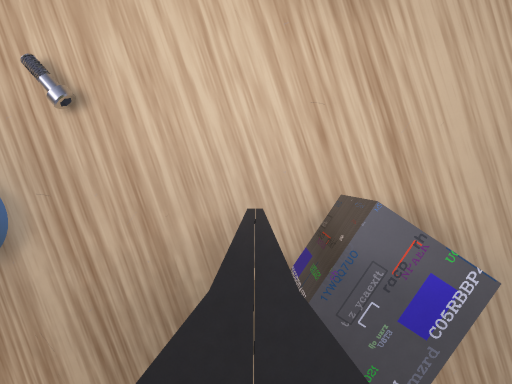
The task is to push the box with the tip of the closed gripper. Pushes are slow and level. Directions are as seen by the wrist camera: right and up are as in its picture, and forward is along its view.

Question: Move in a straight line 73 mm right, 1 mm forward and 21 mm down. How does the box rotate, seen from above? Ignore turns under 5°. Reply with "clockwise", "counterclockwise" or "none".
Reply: clockwise
